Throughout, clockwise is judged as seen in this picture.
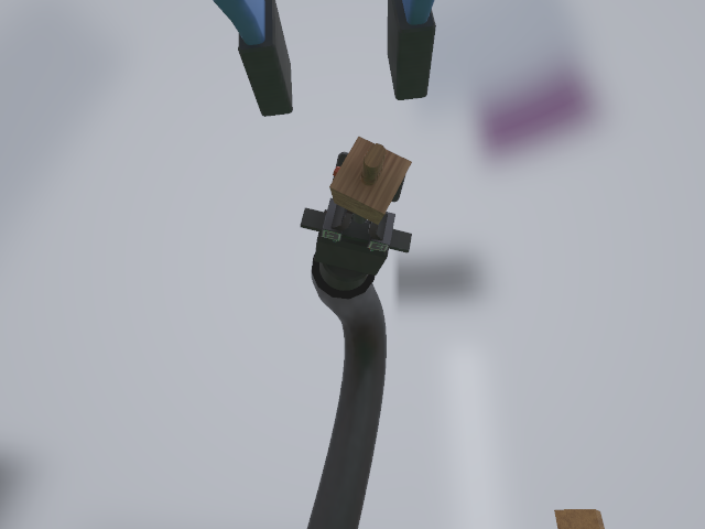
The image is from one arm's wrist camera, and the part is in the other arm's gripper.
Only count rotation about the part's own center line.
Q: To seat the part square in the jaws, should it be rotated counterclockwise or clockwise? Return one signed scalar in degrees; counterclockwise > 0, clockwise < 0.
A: 15
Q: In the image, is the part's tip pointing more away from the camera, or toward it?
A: toward
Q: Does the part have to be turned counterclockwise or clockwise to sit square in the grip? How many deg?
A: counterclockwise, 15 degrees
